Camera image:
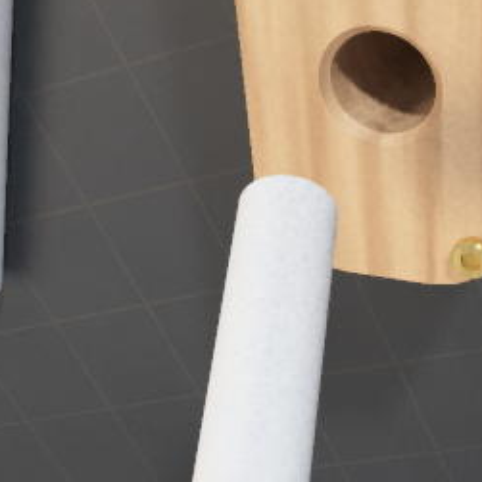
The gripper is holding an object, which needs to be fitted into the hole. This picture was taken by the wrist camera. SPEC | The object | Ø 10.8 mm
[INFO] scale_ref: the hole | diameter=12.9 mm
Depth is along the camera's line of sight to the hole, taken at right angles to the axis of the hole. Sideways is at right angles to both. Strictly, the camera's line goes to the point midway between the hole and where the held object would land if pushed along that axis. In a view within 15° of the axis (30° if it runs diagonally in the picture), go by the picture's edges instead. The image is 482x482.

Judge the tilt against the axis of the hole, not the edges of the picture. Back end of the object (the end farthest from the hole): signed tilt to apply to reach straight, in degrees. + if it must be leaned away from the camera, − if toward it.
-7°
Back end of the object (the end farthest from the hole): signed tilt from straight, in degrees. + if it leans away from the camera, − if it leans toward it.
7°
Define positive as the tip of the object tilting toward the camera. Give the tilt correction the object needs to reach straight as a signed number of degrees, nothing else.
-7
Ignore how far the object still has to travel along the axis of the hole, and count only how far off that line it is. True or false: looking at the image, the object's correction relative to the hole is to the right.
True
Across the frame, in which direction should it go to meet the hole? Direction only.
right
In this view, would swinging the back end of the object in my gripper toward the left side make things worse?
No
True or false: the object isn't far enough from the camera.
False
